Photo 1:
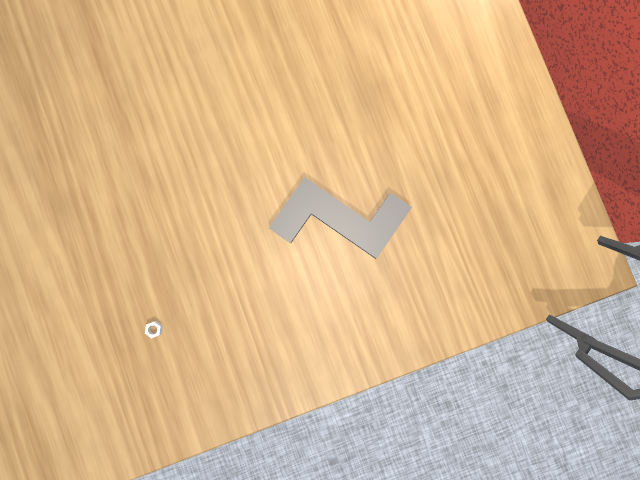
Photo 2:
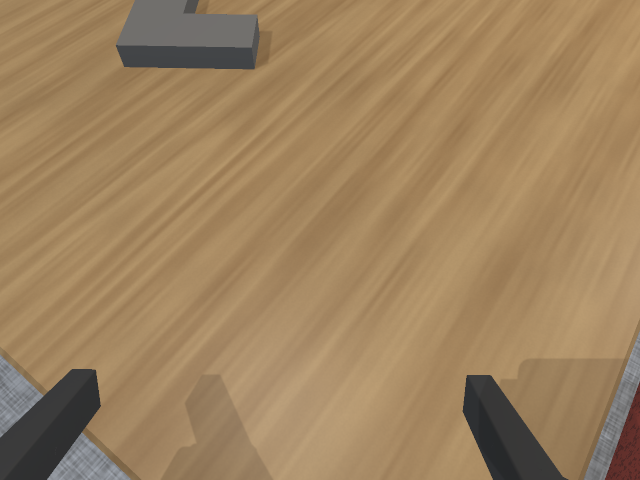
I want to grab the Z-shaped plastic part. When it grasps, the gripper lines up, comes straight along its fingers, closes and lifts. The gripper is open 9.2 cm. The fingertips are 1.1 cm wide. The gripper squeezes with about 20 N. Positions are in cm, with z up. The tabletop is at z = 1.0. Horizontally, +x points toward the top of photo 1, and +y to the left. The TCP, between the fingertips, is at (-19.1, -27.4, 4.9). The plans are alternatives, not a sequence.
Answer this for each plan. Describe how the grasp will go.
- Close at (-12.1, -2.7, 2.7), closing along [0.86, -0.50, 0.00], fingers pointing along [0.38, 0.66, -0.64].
It slips out as the fingers close.
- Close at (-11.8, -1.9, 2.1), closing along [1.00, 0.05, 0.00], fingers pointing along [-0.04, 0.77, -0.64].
It slips out of the fingers as they lift.
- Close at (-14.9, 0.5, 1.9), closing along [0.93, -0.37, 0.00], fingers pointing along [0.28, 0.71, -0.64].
A finger hits the Z-shaped plastic part on the way in.
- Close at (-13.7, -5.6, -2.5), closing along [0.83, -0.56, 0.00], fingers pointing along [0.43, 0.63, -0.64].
A finger hits the table on the way in.
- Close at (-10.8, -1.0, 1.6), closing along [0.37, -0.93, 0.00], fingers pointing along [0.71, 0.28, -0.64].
A finger hits the Z-shaped plastic part on the way in.
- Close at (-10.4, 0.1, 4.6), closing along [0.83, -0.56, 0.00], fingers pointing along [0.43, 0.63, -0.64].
The fingers miss it, and close on air.
